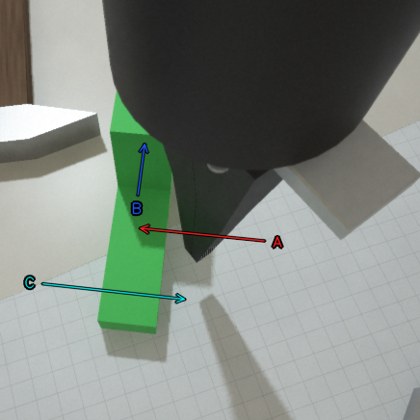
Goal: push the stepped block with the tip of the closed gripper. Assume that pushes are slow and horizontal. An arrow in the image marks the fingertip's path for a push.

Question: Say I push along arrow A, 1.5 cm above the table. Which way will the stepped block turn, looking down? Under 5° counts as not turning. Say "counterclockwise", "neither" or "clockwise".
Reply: clockwise
